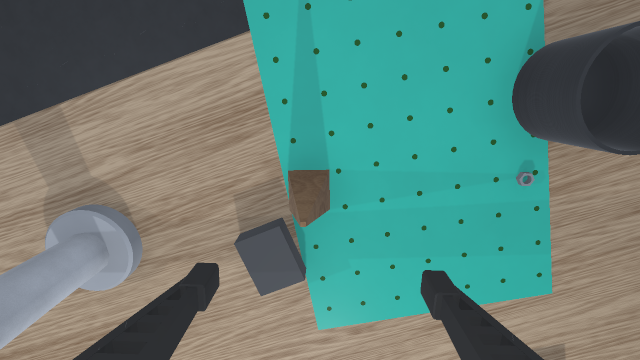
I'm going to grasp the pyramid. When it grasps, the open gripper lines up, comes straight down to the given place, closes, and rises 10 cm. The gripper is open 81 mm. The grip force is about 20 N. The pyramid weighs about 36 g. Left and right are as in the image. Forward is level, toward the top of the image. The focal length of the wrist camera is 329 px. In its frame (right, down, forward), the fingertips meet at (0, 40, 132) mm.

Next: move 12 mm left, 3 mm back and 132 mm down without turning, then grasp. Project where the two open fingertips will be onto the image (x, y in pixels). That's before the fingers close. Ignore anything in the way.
(256, 192) and (359, 195)

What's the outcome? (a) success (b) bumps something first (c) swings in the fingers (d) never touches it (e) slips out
d
